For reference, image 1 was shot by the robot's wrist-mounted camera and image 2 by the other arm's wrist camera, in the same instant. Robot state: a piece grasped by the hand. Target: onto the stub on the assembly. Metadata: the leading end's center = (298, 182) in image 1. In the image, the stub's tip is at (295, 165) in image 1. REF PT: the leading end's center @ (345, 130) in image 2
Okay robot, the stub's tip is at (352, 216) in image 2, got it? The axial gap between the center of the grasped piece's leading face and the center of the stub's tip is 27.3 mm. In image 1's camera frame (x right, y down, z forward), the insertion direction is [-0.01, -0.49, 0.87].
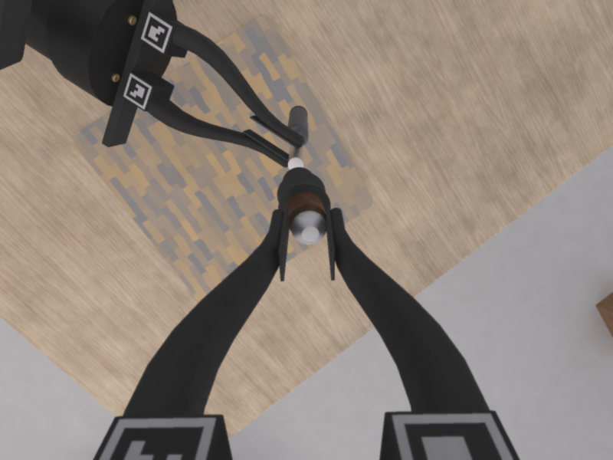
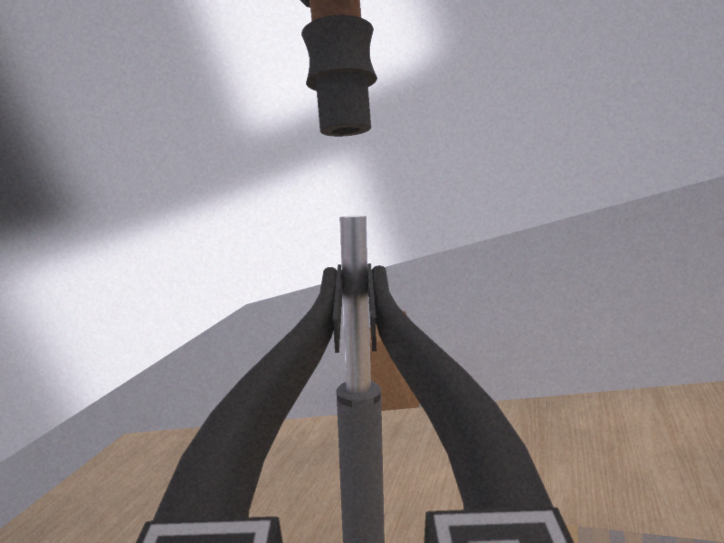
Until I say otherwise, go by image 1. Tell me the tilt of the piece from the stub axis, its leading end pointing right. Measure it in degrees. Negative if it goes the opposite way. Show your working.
Leading end at (298, 182)
50 mm back along its center line: (309, 231)
If it were straight, that would be at (297, 232)
The difference has a component of 12.6 px right
At about 2.64 px/mm, that's 12.6 / 2.64 = 4.8 mm
Its tail end leans asin(4.8 / 50) = 6° that way, so its leading end points left
Answer: -6

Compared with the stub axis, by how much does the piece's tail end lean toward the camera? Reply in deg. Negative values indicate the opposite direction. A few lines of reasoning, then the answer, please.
If it were straight, the piece would be seen about 22° from end-on
It's seen about 22° from end-on
Its tail end leans 22 - 22 = 0°
Answer: 0

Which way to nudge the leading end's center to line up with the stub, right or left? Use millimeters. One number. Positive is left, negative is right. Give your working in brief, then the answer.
Leading end at (298, 182), stub at (295, 165)
Gap along the axis ≈ 27.3 mm
Pushed straight on, it lands at (299, 164)
Its miss has a component of 3.5 px right
Scale that way ≈ 1.76 px/mm
Offset = 3.5 / 1.76 = 2.0 mm
Answer: +2.0
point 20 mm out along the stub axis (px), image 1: (295, 178)
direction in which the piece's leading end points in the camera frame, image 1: [-0.11, -0.49, 0.87]
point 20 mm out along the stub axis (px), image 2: (350, 153)
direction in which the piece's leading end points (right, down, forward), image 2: [0.08, 0.99, 0.10]
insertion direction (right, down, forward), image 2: [0.03, 0.98, 0.18]
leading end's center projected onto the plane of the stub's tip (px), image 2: (348, 216)

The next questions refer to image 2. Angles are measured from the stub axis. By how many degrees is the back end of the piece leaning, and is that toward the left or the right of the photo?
3°, toward the left.

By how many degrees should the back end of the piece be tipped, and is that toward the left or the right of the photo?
3°, toward the right.
